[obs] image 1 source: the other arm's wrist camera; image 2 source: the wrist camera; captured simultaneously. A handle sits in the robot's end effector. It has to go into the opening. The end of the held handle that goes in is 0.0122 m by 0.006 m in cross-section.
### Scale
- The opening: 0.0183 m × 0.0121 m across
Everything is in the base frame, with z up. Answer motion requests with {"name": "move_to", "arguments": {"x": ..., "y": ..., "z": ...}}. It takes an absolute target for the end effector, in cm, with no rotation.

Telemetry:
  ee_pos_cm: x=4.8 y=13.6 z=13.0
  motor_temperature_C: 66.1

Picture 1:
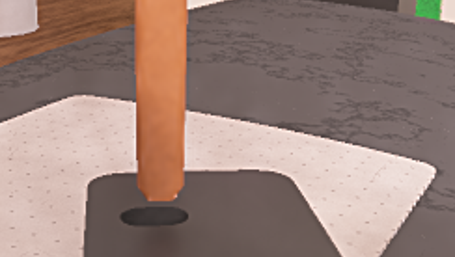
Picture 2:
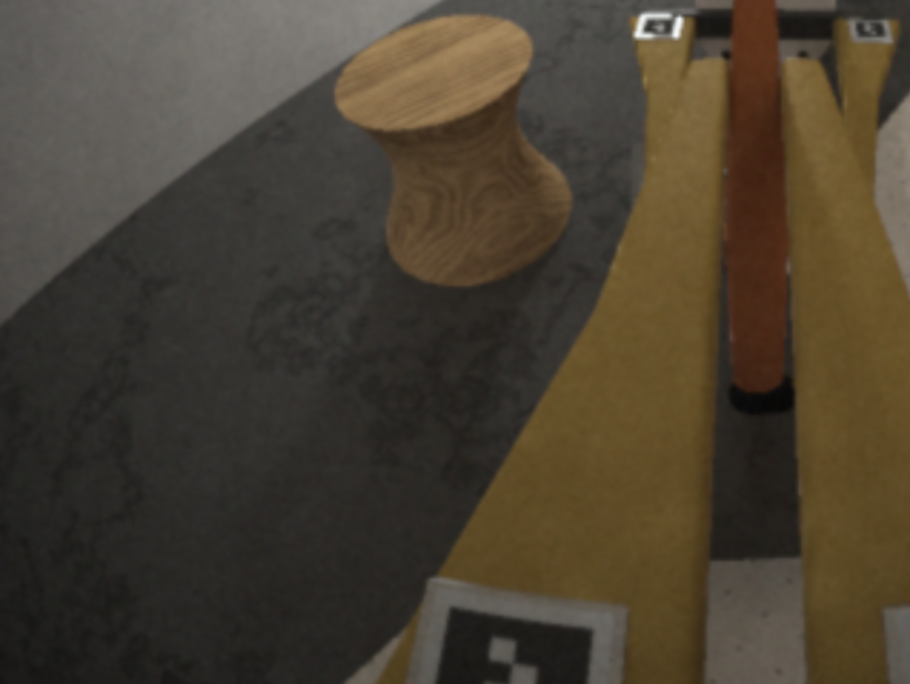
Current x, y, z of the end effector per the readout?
x=4.8 y=13.6 z=13.0
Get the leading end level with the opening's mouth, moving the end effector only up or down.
{"name": "move_to", "arguments": {"x": 4.8, "y": 13.6, "z": 12.5}}
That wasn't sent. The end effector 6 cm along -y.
{"name": "move_to", "arguments": {"x": 4.8, "y": 7.6, "z": 13.0}}
